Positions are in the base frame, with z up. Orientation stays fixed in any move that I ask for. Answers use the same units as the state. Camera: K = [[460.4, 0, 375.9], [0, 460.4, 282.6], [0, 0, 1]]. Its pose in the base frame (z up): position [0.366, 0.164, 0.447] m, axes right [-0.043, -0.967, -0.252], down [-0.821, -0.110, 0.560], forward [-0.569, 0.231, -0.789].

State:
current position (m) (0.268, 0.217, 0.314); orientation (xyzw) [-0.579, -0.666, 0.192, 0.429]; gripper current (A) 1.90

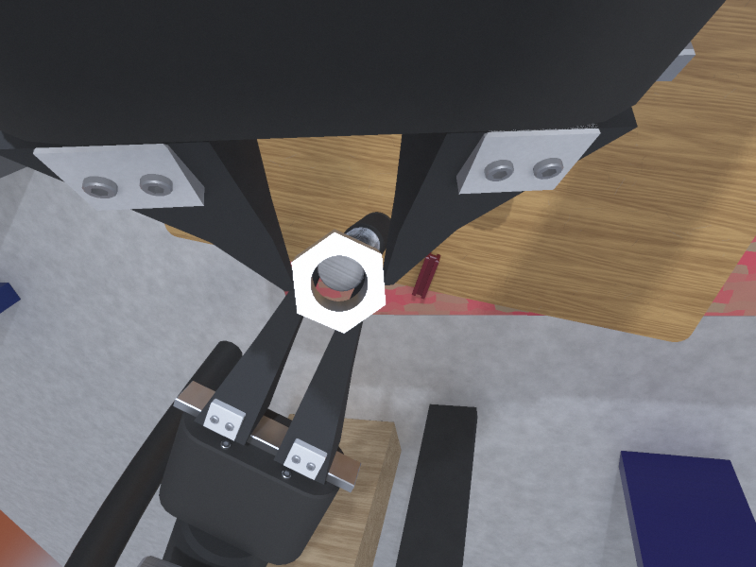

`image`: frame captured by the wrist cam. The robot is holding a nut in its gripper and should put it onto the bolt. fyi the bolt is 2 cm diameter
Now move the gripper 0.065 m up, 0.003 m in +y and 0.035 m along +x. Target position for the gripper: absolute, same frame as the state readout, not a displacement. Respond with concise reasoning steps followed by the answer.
Now at (0.268, 0.217, 0.314)
Move by (0.035, 0.003, 0.065)
x: 0.268 + 0.035 = 0.303
y: 0.217 + 0.003 = 0.220
z: 0.314 + 0.065 = 0.379
Answer: (0.303, 0.220, 0.379)
